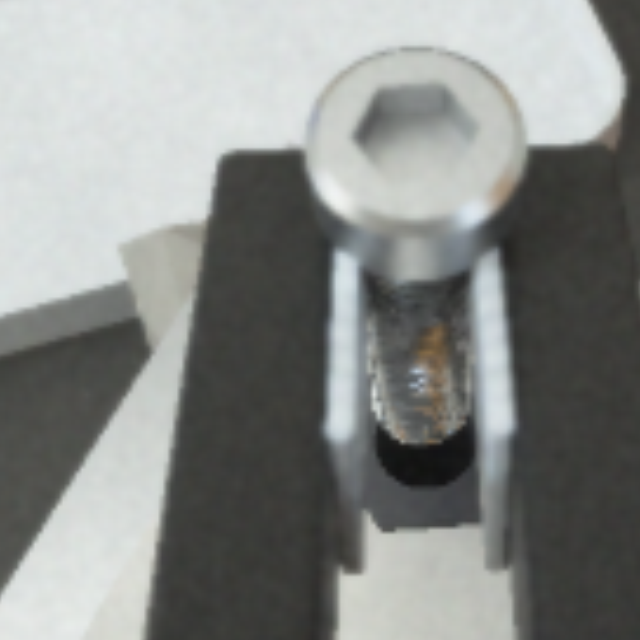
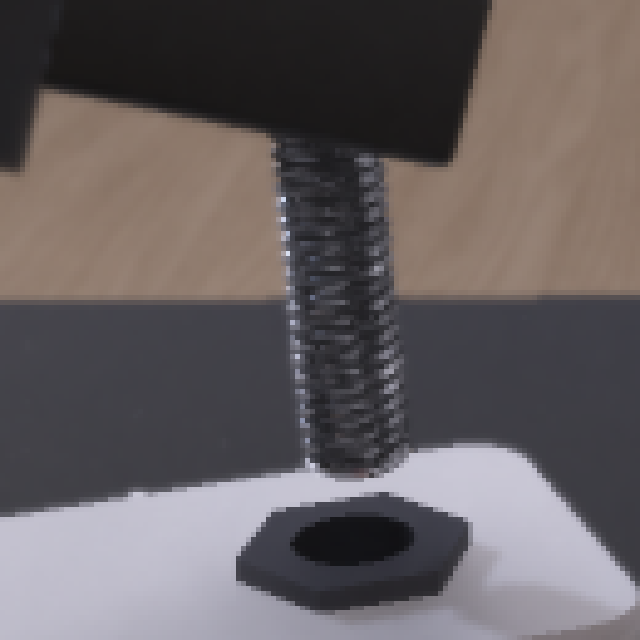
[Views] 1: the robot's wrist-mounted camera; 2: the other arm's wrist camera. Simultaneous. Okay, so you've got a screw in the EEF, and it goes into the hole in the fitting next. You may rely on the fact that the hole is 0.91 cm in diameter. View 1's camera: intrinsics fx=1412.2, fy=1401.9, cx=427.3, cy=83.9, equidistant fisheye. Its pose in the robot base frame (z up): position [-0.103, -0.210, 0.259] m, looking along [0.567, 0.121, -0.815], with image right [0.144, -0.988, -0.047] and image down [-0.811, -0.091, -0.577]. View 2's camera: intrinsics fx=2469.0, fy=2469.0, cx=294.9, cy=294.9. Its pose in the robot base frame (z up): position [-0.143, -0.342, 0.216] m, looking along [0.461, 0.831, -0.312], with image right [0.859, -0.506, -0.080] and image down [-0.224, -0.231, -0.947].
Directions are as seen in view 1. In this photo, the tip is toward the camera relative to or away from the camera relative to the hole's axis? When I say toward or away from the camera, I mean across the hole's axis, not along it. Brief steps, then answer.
View 1: tip at [421, 403], hole at [425, 440]
View 2: tip at [357, 456], hole at [353, 539]
Let g be the gap along the axis, d the offset away from view 1's camera, and s the offset to the right in view 1
s ≈ 0.0 mm
In view 1 it looks 3.2 mm out along the axis: 0.36 g + 0.93 d = 3.2
In view 2 it looks 5.9 mm out along the axis: 0.91 g + 0.29 d - 0.28 s = 5.9
Solving: g = 6.1 mm, d = 1.1 mm
=> away
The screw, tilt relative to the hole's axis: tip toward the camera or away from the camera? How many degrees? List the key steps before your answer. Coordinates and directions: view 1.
If it were straight, the screw would be seen about 22° from end-on
It's seen about 19° from end-on
Its tail end leans 22 - 19 = 3° toward the camera, so its tip points away from the camera
=> away, 3°
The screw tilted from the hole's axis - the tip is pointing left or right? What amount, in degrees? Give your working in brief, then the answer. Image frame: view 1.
Tip at [421, 403]
30 mm back along its center line: [417, 254]
If it were straight, that would be at [397, 231]
The difference has a component of 16.9 px right
At about 15.34 px/mm, that's 16.9 / 15.34 = 1.1 mm
Its tail end leans asin(1.1 / 30) = 2° that way, so its tip points left
=> left, 2°
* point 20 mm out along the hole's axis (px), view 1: [413, 347]
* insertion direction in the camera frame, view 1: [0.05, 0.58, 0.82]
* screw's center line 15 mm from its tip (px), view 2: [338, 265]
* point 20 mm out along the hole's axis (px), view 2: [332, 279]
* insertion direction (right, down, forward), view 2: [0.08, 0.95, 0.31]
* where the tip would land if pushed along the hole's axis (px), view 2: [363, 534]
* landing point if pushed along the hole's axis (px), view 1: [424, 429]
